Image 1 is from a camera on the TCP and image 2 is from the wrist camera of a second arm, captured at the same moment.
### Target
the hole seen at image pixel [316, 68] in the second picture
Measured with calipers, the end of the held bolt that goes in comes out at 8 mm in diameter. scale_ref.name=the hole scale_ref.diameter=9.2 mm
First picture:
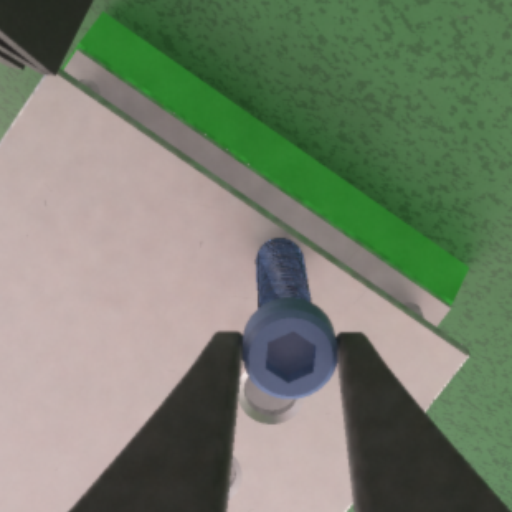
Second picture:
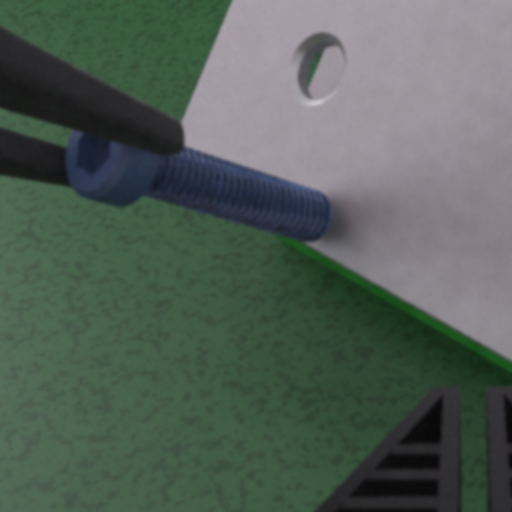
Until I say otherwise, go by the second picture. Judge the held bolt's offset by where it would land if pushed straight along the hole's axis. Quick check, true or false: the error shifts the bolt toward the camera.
True

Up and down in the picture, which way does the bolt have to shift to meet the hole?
Up

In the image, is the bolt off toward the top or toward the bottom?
Bottom

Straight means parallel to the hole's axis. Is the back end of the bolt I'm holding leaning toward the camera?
No.

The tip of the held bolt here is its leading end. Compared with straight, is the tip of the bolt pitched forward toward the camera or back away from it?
The tip is pitched forward toward the camera.
